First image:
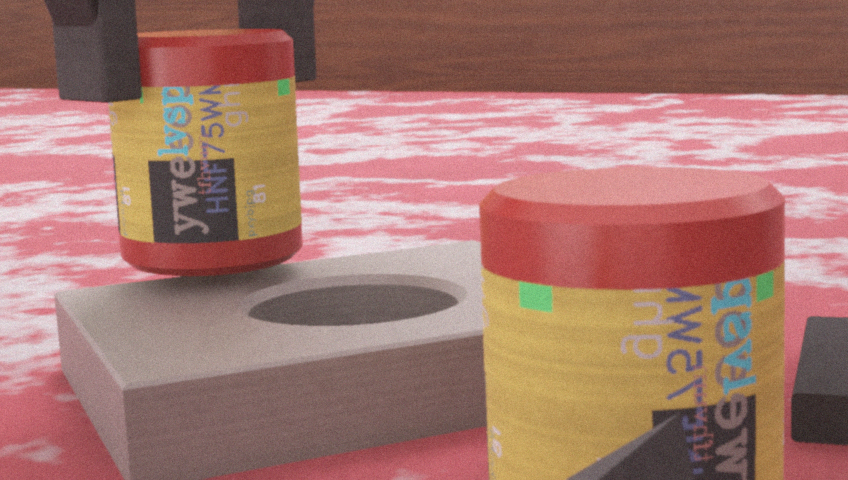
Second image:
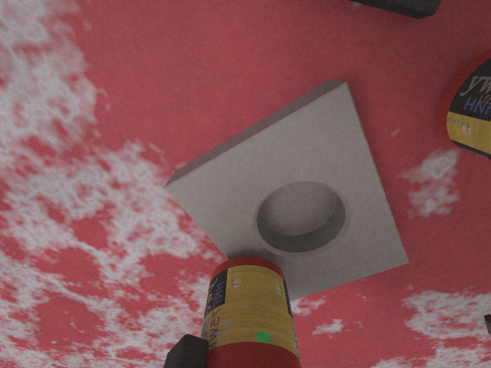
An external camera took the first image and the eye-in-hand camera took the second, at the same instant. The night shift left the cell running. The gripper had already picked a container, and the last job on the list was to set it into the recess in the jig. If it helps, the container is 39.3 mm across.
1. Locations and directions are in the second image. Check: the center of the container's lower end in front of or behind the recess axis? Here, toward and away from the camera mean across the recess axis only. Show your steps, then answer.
The second image: leading end at x=247, y=280, recess at x=301, y=223
The first image: leading end at x=213, y=257, recess at x=352, y=297
Let g be the gap along the axis, d the offset away from the second image's camera, and s the offset to the right in the second image
s ≈ -29.4 mm
In the second image it looks 21.2 mm out along the axis: 0.66 g + 0.74 d + 0.16 s = 21.2
In the first image it looks 10.5 mm out along the axis: 0.98 g + 0.01 d - 0.22 s = 10.5
Solving: g = 3.8 mm, d = 31.6 mm
Final answer: behind
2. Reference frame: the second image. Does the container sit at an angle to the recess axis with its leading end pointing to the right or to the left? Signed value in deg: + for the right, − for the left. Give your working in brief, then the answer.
Leading end at x=247, y=280
30 mm back along its center line: x=248, y=343
If it were straight, that would be at x=246, y=344
The difference has a component of 1.8 px to the right
At about 2.43 px/mm, that's 1.8 / 2.43 = 0.7 mm
Its rear end leans asin(0.7 / 30) = 1° that way, so its leading end points to the left
Final answer: -1
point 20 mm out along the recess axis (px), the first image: x=347, y=197
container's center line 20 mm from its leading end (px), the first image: x=207, y=167
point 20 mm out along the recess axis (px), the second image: x=311, y=257
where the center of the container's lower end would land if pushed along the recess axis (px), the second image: x=247, y=274
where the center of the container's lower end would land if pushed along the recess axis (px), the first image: x=214, y=274
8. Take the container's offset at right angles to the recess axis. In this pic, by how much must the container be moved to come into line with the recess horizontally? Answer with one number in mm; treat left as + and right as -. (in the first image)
-28.1 mm
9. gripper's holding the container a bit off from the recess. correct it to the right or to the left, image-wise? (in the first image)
to the right
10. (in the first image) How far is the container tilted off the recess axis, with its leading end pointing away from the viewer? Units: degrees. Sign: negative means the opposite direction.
+1
